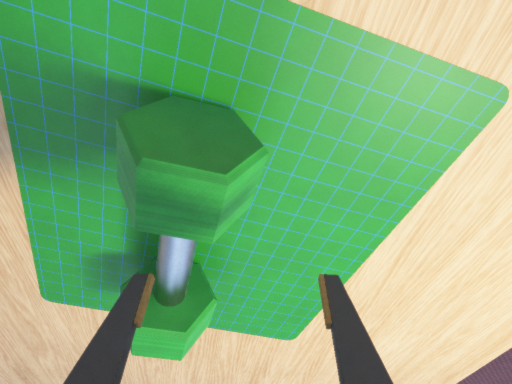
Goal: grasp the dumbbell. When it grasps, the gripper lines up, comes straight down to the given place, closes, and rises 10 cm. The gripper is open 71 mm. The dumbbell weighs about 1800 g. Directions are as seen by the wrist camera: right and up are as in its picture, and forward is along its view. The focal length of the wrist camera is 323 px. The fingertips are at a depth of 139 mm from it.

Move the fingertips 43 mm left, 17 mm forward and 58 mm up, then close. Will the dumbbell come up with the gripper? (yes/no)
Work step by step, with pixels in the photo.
Open fingertips: [77, 147] and [223, 147]
Their height above the table: 36 mm
Way in: a finger hits the dumbbell at [218, 187].
Answer: no

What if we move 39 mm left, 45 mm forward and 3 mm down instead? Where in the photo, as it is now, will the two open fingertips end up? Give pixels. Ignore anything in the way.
[109, 259] and [233, 260]

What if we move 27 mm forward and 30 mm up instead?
[170, 205] and [308, 205]

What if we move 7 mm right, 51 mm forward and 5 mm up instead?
[193, 245] and [314, 245]

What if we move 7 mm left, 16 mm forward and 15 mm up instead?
[149, 236] and [296, 237]

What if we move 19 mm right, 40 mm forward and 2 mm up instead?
[211, 253] and [339, 254]

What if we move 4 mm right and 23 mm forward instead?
[176, 263] and [316, 264]

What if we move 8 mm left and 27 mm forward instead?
[155, 261] and [292, 262]

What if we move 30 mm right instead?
[222, 275] and [386, 276]
